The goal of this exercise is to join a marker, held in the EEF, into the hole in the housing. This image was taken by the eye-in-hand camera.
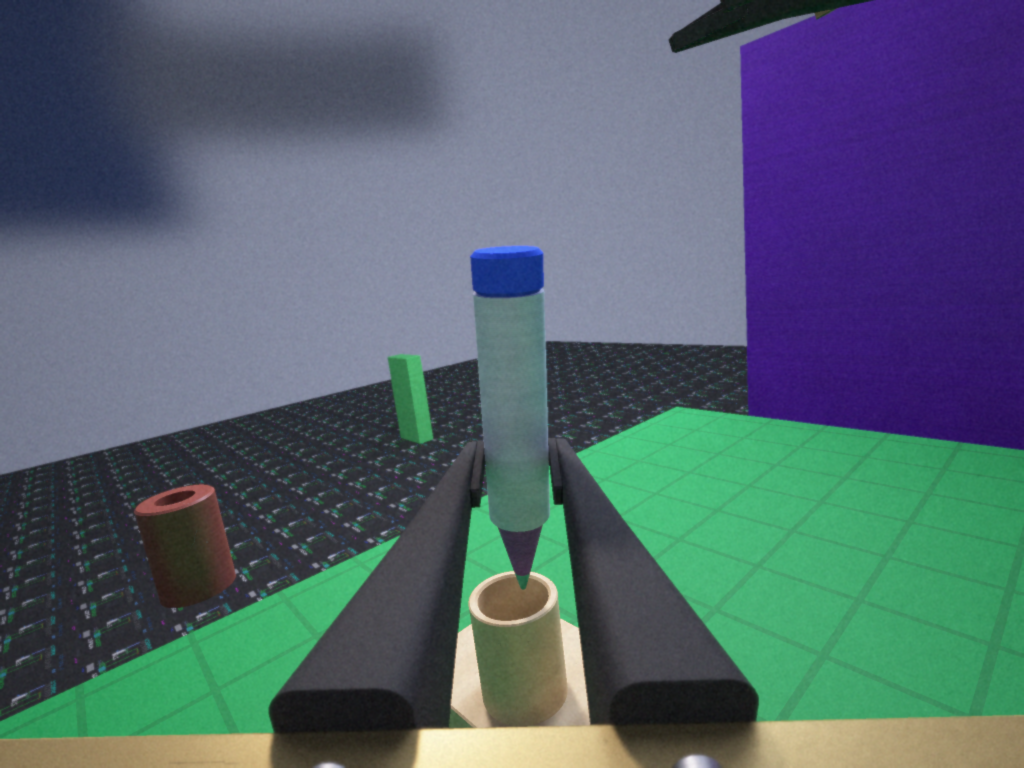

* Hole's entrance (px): (512, 595)
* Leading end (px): (523, 587)
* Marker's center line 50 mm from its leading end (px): (514, 420)
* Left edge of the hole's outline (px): (477, 600)
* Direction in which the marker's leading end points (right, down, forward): [0.05, 0.94, 0.34]
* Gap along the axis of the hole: 1.4 mm
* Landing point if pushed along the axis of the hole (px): (523, 592)

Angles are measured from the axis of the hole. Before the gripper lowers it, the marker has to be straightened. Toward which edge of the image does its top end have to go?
Left

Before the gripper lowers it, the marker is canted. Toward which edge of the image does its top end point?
Right

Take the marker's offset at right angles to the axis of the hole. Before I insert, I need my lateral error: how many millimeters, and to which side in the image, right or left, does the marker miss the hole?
3.1 mm, right

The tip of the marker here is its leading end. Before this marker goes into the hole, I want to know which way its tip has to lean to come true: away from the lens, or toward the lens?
Toward the lens

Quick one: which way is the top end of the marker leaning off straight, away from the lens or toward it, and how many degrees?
Toward the lens, 8.4°
